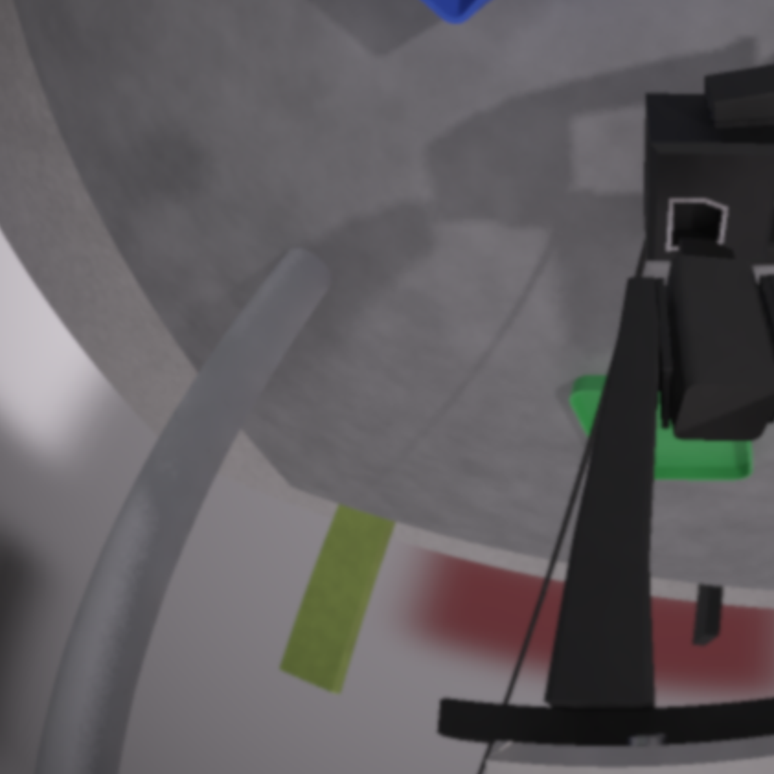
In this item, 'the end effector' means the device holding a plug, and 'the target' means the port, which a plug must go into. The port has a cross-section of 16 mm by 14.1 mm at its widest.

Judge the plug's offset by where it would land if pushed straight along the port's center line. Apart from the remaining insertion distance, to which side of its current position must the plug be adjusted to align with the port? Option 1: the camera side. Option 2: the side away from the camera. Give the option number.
2

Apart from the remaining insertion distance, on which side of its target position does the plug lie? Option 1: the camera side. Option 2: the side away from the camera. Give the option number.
1

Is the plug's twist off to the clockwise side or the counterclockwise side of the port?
clockwise

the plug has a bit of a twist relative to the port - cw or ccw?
cw

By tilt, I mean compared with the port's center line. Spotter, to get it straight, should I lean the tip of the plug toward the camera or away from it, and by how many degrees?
Toward the camera, 2°

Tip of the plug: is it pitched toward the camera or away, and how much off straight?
Away, 2°

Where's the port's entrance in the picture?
[696, 225]

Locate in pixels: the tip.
[701, 264]

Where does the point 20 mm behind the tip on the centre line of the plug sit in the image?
[711, 321]

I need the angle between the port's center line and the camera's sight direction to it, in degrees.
38

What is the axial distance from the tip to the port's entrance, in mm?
21.6

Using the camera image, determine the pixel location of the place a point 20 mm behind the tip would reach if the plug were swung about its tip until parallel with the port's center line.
[711, 324]

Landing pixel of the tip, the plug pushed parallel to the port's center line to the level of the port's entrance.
[692, 212]
